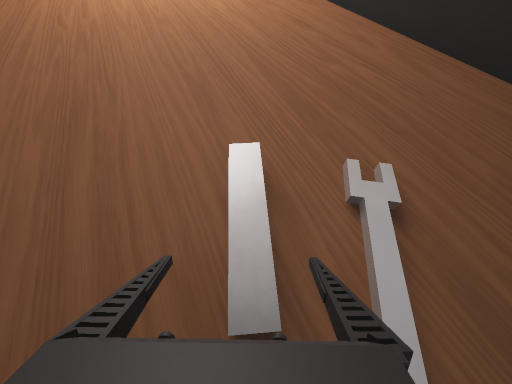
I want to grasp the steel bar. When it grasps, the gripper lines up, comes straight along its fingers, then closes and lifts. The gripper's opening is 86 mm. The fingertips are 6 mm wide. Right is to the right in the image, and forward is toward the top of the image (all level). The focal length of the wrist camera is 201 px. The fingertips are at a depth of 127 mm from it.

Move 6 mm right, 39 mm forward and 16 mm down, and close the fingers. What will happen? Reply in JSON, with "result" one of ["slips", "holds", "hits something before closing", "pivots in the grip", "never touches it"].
{"result": "holds"}

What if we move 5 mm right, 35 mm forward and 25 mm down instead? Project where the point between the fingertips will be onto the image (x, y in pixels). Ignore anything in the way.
(250, 225)

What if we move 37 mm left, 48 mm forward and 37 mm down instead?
(205, 217)

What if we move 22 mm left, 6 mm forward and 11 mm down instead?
(209, 256)

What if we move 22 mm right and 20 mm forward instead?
(273, 230)

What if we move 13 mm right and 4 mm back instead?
(261, 266)

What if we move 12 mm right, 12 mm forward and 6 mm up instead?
(259, 238)
